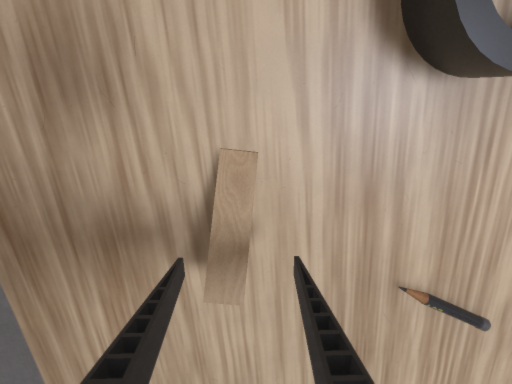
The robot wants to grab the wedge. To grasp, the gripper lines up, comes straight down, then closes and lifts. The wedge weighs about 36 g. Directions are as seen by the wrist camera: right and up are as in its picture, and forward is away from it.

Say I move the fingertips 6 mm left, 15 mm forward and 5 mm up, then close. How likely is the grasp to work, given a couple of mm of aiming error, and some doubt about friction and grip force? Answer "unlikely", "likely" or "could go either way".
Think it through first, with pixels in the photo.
Open fingertips: (180, 252) and (281, 251)
Their height above the table: 37 mm
Way in: clear.
Between the pads: nothing. They close 2 mm short of it.
Answer: unlikely
